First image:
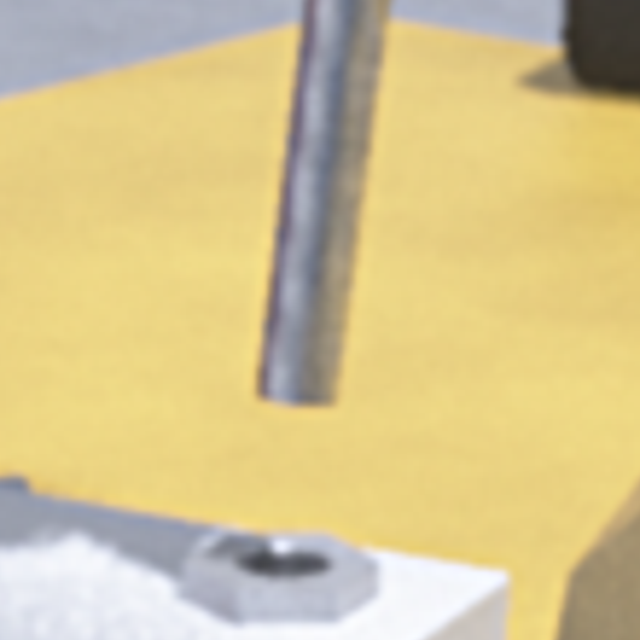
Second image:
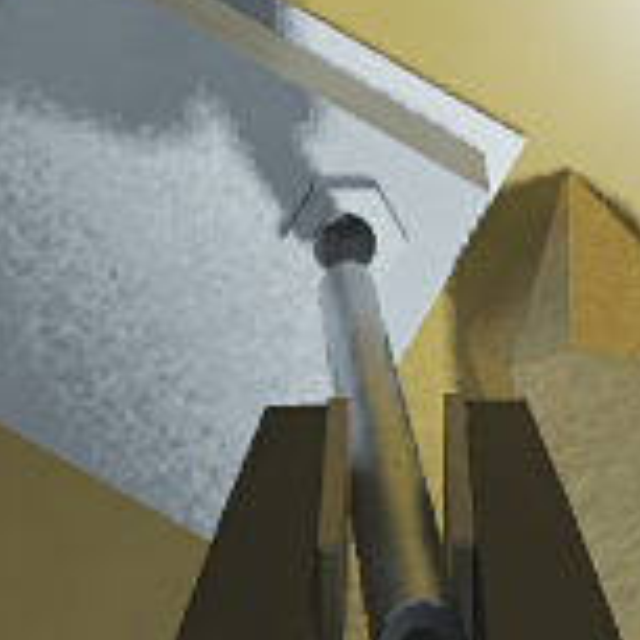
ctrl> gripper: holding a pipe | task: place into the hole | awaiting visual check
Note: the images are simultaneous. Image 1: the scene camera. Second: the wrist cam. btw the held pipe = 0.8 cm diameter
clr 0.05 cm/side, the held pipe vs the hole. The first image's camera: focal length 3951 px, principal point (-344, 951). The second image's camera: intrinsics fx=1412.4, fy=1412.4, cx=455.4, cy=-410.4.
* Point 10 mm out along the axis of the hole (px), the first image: (285, 461)
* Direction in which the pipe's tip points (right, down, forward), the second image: [-0.15, 0.12, 0.98]
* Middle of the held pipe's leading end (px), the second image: (346, 291)
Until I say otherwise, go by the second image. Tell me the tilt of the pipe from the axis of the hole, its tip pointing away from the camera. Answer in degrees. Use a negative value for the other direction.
7
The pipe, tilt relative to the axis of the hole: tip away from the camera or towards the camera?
Away
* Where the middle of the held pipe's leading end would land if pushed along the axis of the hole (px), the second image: (349, 239)
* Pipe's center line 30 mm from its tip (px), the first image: (337, 79)
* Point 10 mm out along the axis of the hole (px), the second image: (341, 276)
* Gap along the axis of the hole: 15.9 mm
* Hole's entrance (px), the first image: (283, 560)
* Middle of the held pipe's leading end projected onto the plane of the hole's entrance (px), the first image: (291, 558)
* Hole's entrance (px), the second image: (344, 244)
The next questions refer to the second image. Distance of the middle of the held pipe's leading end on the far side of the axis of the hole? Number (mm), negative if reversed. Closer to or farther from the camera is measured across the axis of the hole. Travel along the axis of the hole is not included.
-0.9
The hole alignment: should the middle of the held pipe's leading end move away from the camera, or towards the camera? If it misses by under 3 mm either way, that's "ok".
ok
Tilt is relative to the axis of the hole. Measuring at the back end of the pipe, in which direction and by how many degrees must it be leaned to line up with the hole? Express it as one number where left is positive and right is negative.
+6°
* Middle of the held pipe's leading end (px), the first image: (296, 399)
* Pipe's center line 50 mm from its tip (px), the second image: (382, 465)
